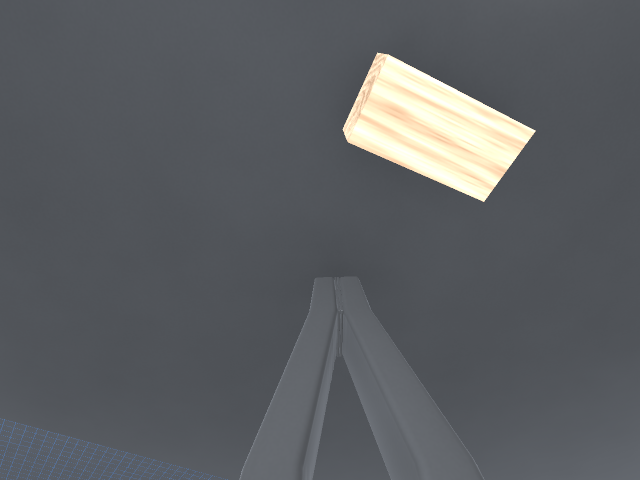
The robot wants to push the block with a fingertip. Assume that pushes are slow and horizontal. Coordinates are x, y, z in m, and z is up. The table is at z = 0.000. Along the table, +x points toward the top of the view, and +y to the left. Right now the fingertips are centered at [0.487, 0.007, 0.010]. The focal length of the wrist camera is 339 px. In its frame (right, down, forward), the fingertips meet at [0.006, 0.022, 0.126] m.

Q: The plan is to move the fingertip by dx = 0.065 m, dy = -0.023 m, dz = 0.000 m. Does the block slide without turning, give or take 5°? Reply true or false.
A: false
